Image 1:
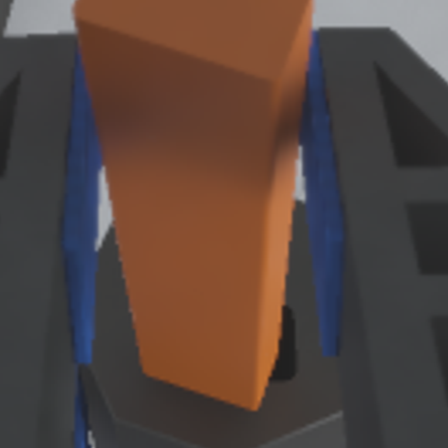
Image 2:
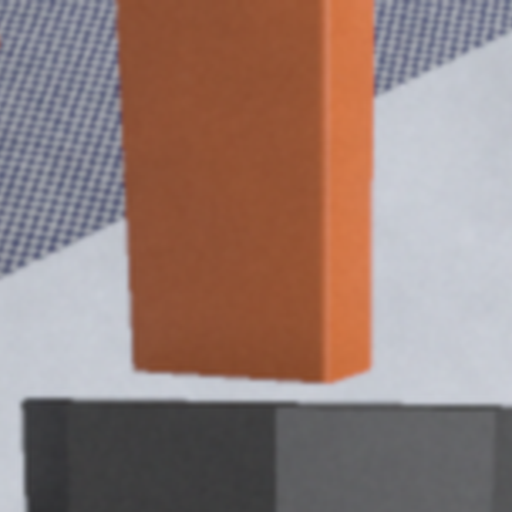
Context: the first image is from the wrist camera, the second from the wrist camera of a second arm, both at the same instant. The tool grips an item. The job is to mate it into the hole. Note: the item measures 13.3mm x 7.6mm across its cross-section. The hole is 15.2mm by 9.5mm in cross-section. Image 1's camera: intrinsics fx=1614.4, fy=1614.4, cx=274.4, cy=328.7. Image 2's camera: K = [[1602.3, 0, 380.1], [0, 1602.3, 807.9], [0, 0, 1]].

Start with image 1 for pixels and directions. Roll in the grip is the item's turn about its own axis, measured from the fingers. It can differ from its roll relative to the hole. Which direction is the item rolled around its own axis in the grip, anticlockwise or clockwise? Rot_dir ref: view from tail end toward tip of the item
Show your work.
Across its tip, its midline runs from (153, 341) to (268, 379)
Square in the fingers, that would run from (149, 362) to (271, 358)
So it's rolled about 21° clockwise
So: clockwise
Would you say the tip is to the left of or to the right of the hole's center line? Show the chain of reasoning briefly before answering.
Tip at (210, 360), hole at (227, 343)
Gap along the axis ≈ 1.9 mm
Pushed straight in, it lands at (210, 367)
Its miss has a component of 17.3 px to the left
Scale that way ≈ 9.03 px/mm
Offset = 17.3 / 9.03 = 1.9 mm
So: left
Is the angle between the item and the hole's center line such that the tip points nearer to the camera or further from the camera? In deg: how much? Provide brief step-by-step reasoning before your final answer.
If it were straight, the item would be seen about 24° from end-on
It's seen about 16° from end-on
Its tail end leans 24 - 16 = 8° nearer to the camera, so its tip points further from the camera
So: further, 8 degrees
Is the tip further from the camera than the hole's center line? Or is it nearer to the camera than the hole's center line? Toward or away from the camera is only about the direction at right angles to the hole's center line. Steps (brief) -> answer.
Image 1: tip at (210, 360), hole at (227, 343)
Image 2: tip at (253, 370), hole at (286, 401)
Let g be the gap along the axis, d the offset away from image 1's camera, and s the offset to the right in image 1
s ≈ -1.9 mm
In image 1 it looks -1.8 mm out along the axis: 0.42 g + 0.91 d + 0.01 s = -1.8
In image 2 it looks 1.9 mm out along the axis: 1.0 g = 1.9
Solving: g = 1.9 mm, d = -2.8 mm
So: nearer
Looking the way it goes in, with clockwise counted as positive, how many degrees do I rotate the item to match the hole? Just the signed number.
-21
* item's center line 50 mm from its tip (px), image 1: (203, 193)
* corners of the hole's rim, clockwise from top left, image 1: (158, 307), (293, 303), (297, 380), (160, 385)
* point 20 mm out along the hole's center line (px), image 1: (227, 260)
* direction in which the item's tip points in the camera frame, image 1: [-0.03, 0.29, 0.96]
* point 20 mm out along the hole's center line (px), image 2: (286, 65)
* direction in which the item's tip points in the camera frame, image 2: [-0.01, 0.92, 0.39]
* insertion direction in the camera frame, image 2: [-0.02, 0.97, 0.24]
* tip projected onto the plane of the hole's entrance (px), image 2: (253, 401)
